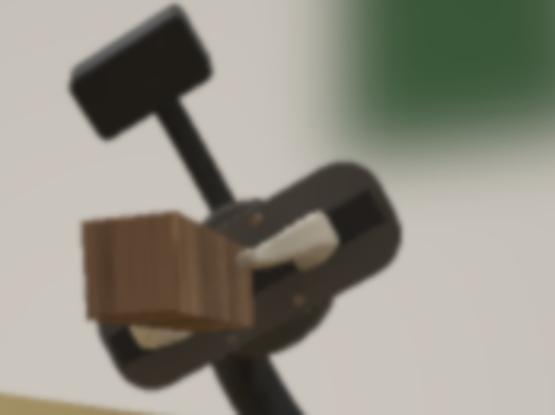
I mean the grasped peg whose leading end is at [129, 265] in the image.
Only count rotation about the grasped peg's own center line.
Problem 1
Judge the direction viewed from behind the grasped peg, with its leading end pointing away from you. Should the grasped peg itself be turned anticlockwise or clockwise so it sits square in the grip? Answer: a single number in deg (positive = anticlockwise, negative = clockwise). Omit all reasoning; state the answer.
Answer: -24.3
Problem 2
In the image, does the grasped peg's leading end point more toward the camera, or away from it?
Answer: Toward
